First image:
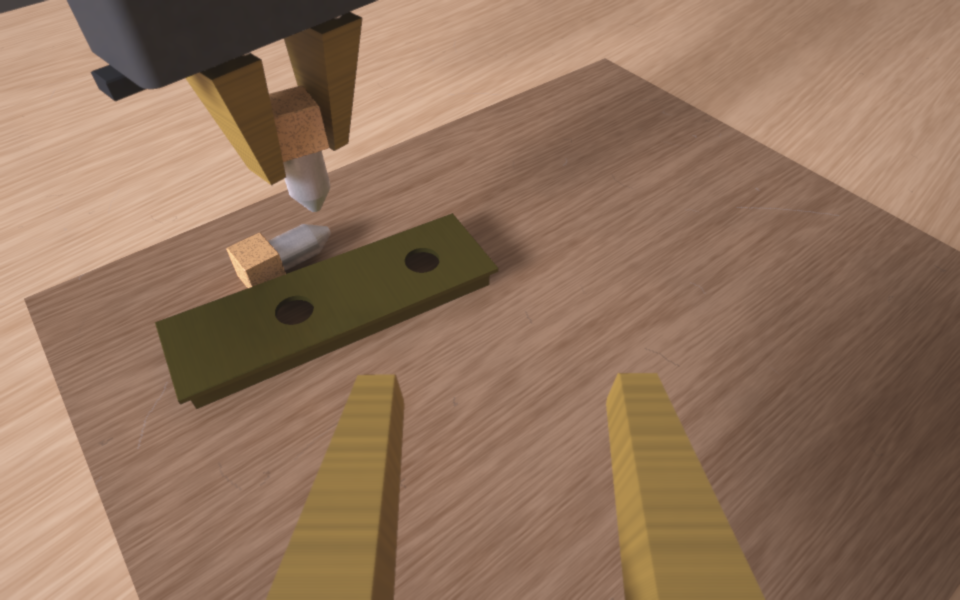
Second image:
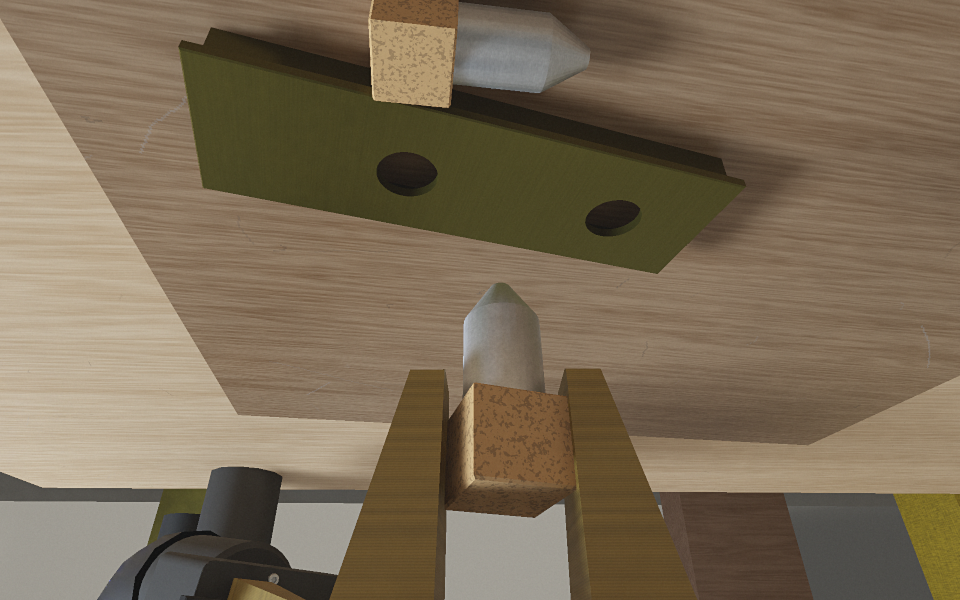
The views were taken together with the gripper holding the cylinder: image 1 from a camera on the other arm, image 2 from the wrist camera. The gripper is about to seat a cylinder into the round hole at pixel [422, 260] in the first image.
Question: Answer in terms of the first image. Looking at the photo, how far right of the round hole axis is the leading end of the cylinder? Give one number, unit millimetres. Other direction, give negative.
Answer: -42.6
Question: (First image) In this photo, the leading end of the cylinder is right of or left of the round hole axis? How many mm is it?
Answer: left, 42.6 mm
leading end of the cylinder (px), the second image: (500, 288)
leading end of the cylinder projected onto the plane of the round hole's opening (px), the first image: (332, 275)
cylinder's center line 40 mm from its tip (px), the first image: (290, 120)
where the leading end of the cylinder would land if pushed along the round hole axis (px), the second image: (497, 162)
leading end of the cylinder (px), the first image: (315, 208)
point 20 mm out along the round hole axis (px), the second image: (622, 273)
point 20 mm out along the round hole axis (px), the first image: (419, 229)
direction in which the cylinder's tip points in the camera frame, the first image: [0.03, 0.70, 0.72]
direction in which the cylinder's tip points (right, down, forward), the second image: [-0.01, -0.80, 0.59]
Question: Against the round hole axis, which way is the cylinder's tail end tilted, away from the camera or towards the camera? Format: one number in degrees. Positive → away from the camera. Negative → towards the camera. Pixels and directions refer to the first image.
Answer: 4
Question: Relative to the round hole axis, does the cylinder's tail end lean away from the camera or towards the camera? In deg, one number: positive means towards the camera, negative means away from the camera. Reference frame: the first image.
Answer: -4
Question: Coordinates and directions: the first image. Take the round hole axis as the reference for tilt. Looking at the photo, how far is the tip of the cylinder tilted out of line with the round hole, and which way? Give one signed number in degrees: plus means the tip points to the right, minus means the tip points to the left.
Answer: 2°
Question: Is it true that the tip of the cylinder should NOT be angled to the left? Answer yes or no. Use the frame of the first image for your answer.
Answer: no
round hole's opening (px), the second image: (613, 219)
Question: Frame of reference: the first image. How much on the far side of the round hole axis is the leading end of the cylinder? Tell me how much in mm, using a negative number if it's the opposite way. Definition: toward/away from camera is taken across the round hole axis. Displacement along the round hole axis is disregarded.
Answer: -1.3
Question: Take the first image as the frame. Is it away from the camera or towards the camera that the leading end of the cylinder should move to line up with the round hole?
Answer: away
